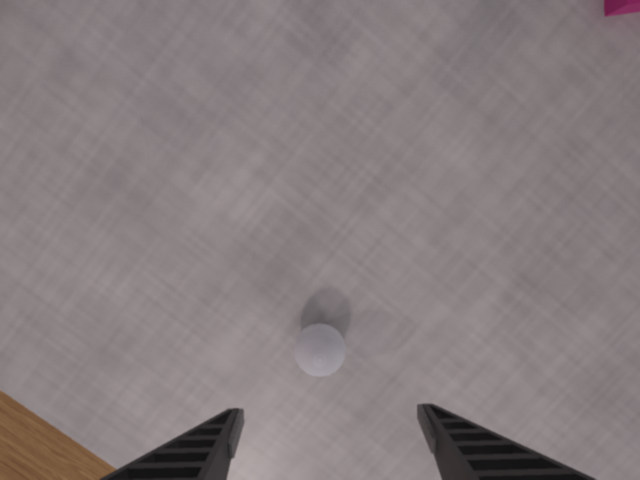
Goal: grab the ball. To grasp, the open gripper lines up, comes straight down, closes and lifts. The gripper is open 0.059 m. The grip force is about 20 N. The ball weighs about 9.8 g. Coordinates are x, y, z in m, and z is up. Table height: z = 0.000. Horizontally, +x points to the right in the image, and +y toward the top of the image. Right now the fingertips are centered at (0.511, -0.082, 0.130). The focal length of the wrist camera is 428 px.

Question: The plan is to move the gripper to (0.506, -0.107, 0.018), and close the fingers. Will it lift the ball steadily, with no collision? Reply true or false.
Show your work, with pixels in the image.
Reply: Open fingertips: (268, 349) and (364, 347)
Their height above the table: 0.018 m
Way in: clear.
The fingers overlap it by 0.014 m from their tips.
Width at the pads: 0.030 m
Once gripped, the pads press on it about 10° from head-on.
Weight: about 9.8 g
Center of mass: (319, 349), 0.002 m horizontally from the middle of where it's gripped
The pads can hold that.
Answer: true
